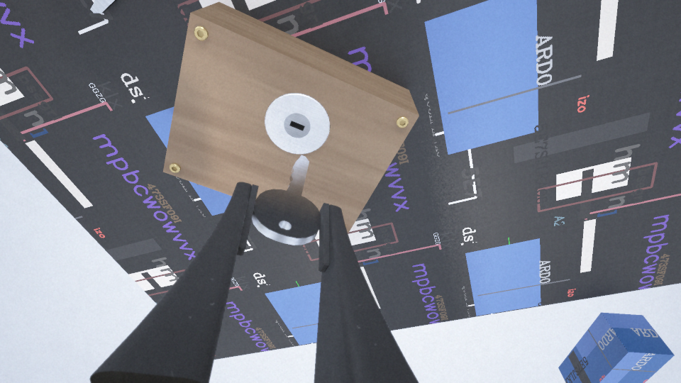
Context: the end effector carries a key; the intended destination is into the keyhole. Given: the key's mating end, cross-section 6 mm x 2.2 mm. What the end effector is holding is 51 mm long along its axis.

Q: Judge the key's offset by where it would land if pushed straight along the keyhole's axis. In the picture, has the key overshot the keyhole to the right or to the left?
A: It has overshot to the right.
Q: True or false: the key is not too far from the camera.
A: False
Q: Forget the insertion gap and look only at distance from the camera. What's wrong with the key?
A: Too far from the camera.
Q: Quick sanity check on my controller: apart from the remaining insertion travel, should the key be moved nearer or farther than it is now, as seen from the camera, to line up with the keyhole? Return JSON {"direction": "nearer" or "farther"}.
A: {"direction": "nearer"}
